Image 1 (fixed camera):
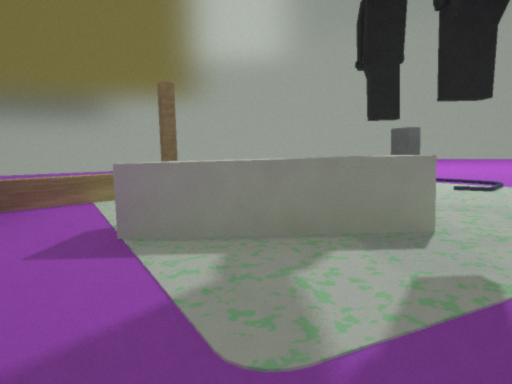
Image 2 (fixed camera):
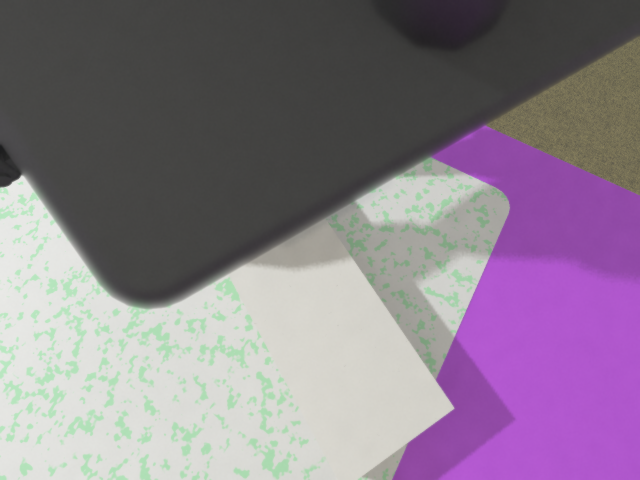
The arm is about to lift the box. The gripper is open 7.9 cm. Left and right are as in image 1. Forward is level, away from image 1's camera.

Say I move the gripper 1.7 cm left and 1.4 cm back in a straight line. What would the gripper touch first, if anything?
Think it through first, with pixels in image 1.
Path of the gripper's tip: (414, 112) to (390, 109)
Height above the table: 5.4 cm to 5.4 cm
Nothing is in the way.
Answer: Nothing
